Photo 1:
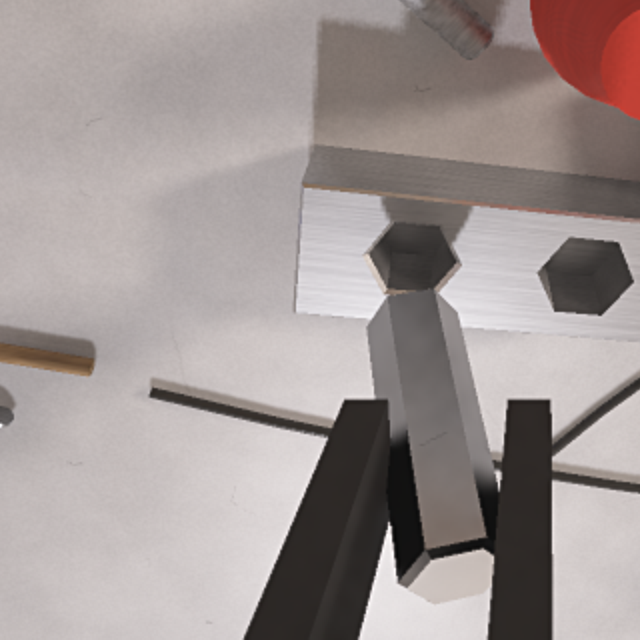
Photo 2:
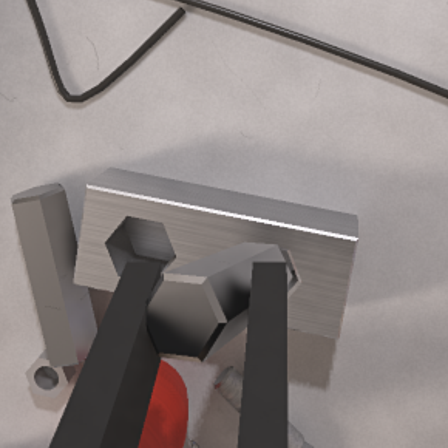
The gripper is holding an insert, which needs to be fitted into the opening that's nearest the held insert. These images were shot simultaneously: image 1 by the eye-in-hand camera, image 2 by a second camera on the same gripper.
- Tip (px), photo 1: [412, 315]
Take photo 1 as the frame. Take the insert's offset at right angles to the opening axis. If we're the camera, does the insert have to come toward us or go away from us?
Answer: toward us
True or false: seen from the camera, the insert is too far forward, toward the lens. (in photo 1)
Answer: False
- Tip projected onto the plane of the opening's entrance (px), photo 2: [266, 255]
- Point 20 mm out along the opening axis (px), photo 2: [256, 307]
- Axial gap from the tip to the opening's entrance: 12 mm
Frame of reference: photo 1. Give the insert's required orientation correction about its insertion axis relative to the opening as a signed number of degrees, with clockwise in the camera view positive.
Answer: 9°
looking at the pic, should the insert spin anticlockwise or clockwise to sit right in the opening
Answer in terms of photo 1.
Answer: clockwise
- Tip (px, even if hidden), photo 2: [260, 272]
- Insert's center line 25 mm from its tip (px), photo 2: [230, 289]
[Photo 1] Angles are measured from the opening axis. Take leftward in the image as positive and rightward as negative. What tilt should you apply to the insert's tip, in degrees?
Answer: -11°
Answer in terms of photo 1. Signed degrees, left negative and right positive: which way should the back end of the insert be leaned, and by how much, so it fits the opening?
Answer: -11°
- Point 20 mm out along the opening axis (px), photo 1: [408, 314]
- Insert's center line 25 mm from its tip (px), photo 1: [430, 417]
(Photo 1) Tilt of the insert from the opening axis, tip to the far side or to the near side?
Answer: Near side
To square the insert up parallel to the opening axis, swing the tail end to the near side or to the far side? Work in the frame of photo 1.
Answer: Near side
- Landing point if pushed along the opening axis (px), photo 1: [414, 284]
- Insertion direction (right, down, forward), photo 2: [0.10, -0.12, 0.99]
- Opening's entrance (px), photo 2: [266, 275]
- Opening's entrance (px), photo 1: [412, 260]
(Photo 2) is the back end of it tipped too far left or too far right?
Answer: left
